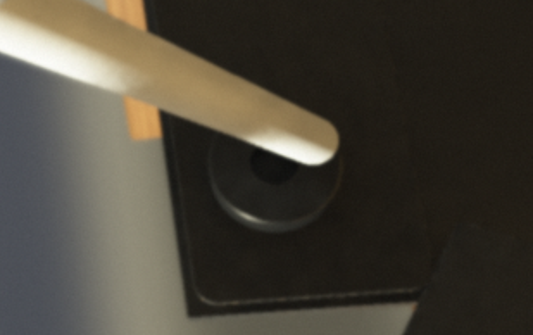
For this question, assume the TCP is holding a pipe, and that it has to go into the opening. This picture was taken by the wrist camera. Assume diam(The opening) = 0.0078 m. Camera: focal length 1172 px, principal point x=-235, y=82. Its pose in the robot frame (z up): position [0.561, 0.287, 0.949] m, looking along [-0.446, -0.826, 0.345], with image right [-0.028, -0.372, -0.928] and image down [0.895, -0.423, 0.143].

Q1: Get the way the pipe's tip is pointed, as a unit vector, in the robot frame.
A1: [-0.22, -0.93, -0.29]
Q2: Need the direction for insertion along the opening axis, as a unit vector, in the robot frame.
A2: [-0.22, -0.98, 0.00]
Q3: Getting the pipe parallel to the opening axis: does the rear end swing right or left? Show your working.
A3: Tip at x=313, y=140
50 mm back along its center line: x=205, y=94
If it were straight, that would be at x=335, y=66
The difference has a component of 131.8 px left
At about 9.12 px/mm, that's 131.8 / 9.12 = 14.5 mm
Its rear end leans asin(14.5 / 50) = 17° that way, so its tip points right
Answer: Right
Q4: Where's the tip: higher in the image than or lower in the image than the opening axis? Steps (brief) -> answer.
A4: Tip at x=313, y=140, opening at x=274, y=162
Gap along the axis ≈ 25.4 mm
Pushed straight in, it lands at x=305, y=165
Its miss has a component of 4.9 px down in the image
Scale that way ≈ 5.68 px/mm
Offset = 4.9 / 5.68 = 0.9 mm
Answer: Lower
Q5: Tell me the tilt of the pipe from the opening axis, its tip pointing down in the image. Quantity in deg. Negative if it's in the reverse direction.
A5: -2
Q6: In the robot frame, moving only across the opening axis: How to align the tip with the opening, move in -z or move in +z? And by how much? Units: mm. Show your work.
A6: Move right ≈ -5.0 mm, along [0.06, -0.01, -1.00]
Move down in the image ≈ -0.9 mm, along [0.97, -0.22, 0.06]
z: -5.0 × -1.0 + -0.9 × 0.06 = 4.9 mm
Answer: 4.9 mm +z
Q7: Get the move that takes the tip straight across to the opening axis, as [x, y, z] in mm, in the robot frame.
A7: [-1.1, 0.2, 4.9]
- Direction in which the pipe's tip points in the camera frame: [0.62, 0.15, 0.77]
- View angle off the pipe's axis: 15°
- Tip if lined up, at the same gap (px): x=277, y=137
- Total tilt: 17°
